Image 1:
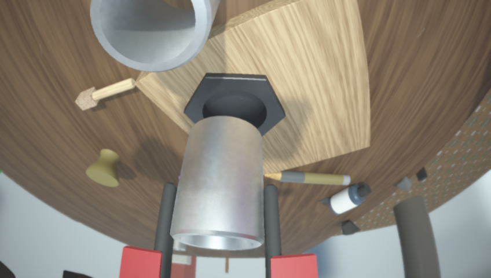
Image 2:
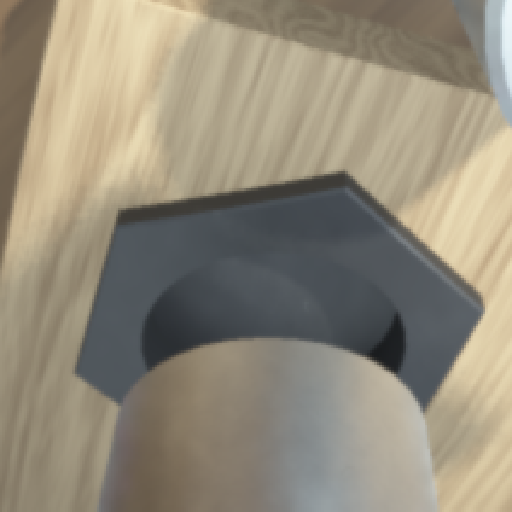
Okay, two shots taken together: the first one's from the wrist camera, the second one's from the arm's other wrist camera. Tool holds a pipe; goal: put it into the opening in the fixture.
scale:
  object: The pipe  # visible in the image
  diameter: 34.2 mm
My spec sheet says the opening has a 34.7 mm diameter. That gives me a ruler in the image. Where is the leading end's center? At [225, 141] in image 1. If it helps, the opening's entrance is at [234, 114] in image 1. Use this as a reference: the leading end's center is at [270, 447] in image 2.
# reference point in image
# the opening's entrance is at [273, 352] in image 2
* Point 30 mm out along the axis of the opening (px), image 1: [232, 163]
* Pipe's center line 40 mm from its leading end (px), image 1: [217, 227]
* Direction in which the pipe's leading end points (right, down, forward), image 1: [0.03, -0.79, 0.62]
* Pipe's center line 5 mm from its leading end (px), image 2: [269, 480]
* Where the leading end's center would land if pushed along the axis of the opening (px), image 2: [272, 325]
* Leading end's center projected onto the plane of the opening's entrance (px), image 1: [227, 110]
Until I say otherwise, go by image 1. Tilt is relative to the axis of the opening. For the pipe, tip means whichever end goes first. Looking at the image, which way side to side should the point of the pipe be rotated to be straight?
Left
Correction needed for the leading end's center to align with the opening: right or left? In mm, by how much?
Right, 3.9 mm
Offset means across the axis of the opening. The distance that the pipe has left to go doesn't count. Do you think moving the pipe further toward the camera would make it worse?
Yes
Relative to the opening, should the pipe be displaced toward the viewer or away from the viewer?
Away from the viewer
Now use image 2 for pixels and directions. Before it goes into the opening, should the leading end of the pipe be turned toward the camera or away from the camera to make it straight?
toward
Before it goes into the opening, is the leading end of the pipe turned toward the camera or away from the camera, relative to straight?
away
